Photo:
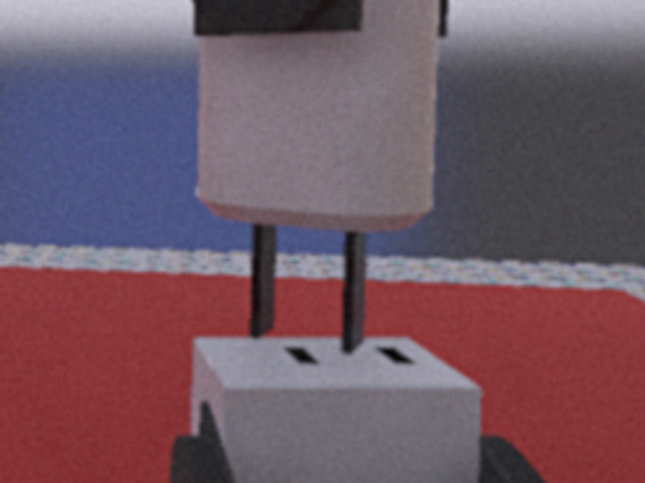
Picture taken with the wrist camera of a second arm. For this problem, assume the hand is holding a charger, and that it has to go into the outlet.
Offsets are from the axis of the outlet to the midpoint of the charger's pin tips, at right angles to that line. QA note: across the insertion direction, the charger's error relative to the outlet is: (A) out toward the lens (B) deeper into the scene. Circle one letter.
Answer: B
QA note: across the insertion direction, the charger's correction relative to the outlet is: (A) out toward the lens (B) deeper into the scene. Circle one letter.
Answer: A
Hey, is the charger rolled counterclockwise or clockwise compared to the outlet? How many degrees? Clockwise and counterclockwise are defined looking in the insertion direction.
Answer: clockwise, 34 deg
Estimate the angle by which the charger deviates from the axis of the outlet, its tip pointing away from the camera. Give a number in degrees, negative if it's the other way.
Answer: 0
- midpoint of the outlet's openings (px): (347, 354)
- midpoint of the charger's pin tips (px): (306, 341)
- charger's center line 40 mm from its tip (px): (313, 56)
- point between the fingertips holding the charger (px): (321, 36)
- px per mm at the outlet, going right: 7.8
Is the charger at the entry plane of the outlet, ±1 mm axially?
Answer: yes
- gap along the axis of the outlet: 0.6 mm
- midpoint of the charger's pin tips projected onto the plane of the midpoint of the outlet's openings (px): (306, 346)
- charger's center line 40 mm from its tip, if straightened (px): (312, 56)
